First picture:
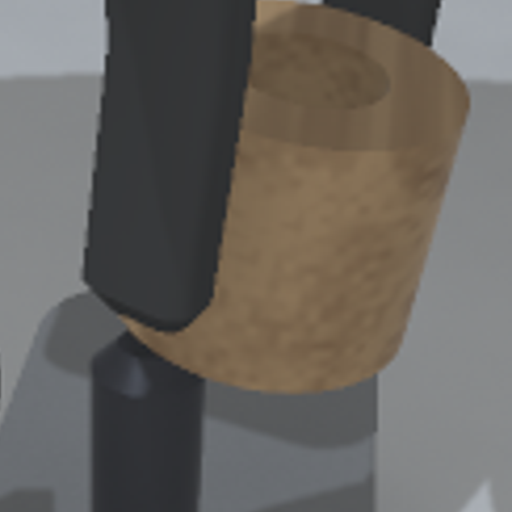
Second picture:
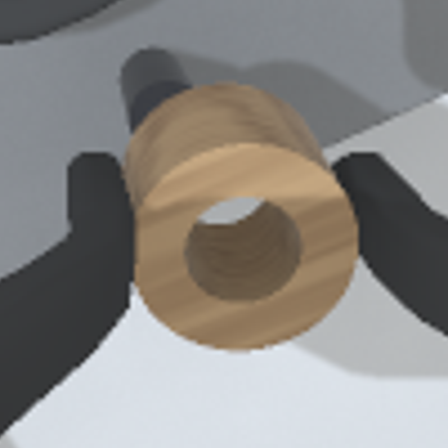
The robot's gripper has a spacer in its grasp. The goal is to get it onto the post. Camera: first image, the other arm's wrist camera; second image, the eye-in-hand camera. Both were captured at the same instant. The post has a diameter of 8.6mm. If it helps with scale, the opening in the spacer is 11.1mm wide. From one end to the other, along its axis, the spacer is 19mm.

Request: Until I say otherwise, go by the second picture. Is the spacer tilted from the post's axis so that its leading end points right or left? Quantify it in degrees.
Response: 0°
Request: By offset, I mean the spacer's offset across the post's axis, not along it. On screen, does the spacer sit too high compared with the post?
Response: No
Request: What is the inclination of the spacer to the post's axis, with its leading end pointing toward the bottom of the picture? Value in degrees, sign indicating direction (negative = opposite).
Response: -8
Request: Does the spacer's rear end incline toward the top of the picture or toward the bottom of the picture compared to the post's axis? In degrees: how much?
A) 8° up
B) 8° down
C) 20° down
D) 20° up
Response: B
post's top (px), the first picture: (149, 342)
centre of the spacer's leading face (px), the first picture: (257, 303)
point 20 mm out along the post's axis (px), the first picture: (155, 83)
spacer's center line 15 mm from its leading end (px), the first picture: (296, 121)
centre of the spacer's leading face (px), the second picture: (220, 177)
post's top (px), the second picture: (168, 122)
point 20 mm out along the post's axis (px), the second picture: (184, 164)
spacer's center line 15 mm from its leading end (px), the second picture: (237, 234)
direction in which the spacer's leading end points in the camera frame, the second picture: [0.05, -0.37, 0.93]
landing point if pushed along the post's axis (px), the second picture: (217, 172)
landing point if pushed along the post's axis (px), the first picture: (255, 333)
